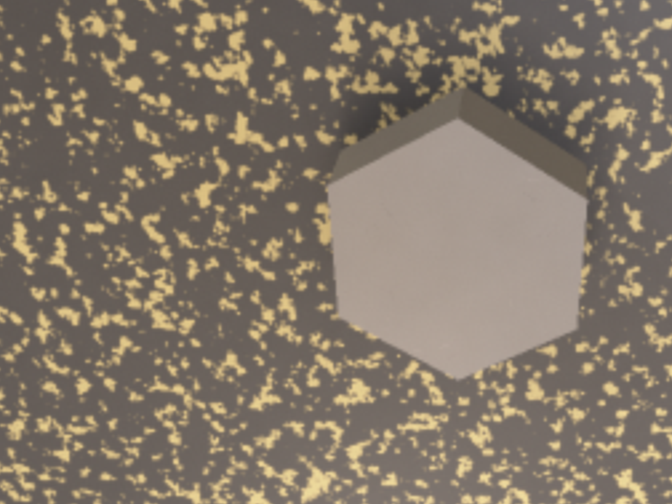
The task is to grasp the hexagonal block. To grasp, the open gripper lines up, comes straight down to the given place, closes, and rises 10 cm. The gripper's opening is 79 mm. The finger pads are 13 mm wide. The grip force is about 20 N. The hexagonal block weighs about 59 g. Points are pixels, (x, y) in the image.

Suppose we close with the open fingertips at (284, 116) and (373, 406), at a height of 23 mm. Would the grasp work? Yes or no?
No
